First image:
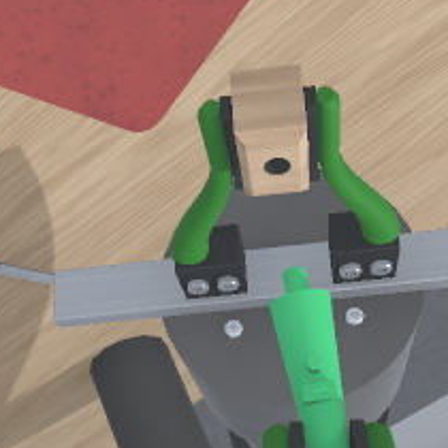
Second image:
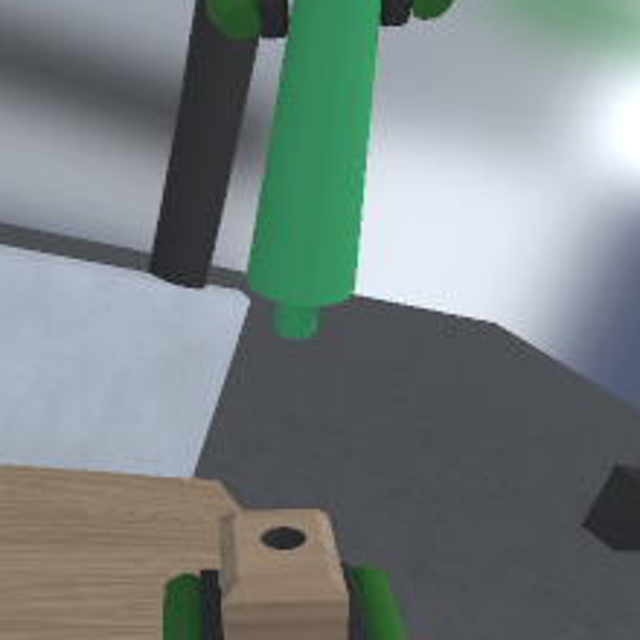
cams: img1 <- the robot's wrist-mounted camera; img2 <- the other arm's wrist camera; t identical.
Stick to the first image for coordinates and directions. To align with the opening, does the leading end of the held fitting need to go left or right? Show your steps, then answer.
Leading end at (293, 270), opening at (277, 166)
Gap along the axis ≈ 23.7 mm
Pushed straight in, it lands at (283, 161)
Its miss has a component of 6.3 px right
Scale that way ≈ 5.24 px/mm
Offset = 6.3 / 5.24 = 1.2 mm
So: left

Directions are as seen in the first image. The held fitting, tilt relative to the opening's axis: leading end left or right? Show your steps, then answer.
Leading end at (293, 270)
20 mm back along its center line: (315, 379)
If it were straight, that would be at (303, 374)
The difference has a component of 11.1 px right
At about 5.88 px/mm, that's 11.1 / 5.88 = 1.9 mm
Its back end leans asin(1.9 / 20) = 5° that way, so its leading end points left
So: left

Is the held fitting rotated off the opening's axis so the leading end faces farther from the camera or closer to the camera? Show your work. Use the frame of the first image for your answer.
If it were straight, the held fitting would be seen about 60° from end-on
It's seen about 71° from end-on
Its back end leans 71 - 60 = 11° farther from the camera, so its leading end points closer to the camera
So: closer

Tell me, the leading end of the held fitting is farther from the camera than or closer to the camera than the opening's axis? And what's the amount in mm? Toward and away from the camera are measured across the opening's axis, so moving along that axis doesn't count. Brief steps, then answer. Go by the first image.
The first image: leading end at (293, 270), opening at (277, 166)
The second image: leading end at (293, 330), opening at (283, 538)
Let g be the gap along the axis, d the offset away from the first image's camera, and s the offset to the right in the first image
s ≈ 1.2 mm
In the first image it looks 17.8 mm out along the axis: 0.79 g + 0.61 d = 17.8
In the second image it looks 21.3 mm out along the axis: 0.87 g - 0.5 d + 0.04 s = 21.3
Solving: g = 23.6 mm, d = -1.4 mm
So: closer, 1.4 mm
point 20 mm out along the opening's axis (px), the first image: (285, 257)
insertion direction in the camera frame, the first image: [-0.08, -0.93, 0.35]
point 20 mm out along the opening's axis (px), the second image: (283, 370)
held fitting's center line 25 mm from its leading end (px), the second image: (327, 70)
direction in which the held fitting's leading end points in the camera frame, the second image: [-0.06, 0.77, 0.63]
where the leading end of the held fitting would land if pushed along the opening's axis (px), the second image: (292, 531)

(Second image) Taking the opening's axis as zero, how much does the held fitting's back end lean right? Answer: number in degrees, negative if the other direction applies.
6

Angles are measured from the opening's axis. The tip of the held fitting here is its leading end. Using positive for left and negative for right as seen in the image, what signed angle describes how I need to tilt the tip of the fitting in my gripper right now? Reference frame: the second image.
-6°
